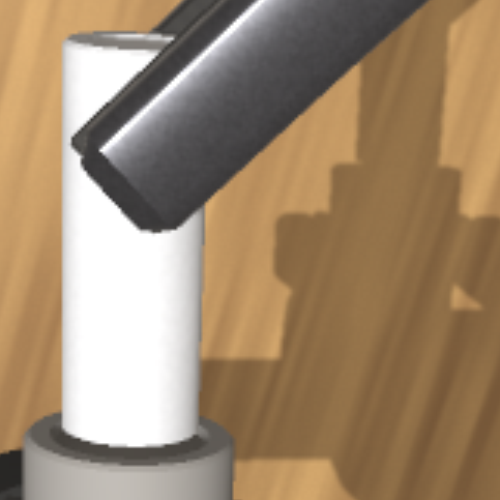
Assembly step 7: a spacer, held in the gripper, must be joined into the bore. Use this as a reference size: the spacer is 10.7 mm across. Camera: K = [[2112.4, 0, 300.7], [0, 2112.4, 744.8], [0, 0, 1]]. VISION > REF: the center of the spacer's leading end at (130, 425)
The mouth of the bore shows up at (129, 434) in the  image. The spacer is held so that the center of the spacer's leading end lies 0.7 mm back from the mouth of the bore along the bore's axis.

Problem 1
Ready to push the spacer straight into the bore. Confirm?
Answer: Yes. It's lined up and straight, so push it straight in.
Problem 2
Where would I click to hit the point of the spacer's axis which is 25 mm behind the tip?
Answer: (135, 95)
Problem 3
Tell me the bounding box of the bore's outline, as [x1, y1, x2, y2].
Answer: [56, 412, 202, 456]
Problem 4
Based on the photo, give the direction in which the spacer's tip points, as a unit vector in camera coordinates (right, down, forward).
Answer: [-0.05, 0.90, 0.43]
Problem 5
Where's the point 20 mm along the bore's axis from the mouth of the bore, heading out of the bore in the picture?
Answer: (134, 174)
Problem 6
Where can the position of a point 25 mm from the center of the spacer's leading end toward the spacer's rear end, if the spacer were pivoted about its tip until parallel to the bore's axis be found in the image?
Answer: (135, 95)
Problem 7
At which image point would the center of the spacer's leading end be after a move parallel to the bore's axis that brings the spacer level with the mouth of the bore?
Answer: (129, 434)
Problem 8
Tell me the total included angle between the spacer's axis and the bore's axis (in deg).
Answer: 0.0°
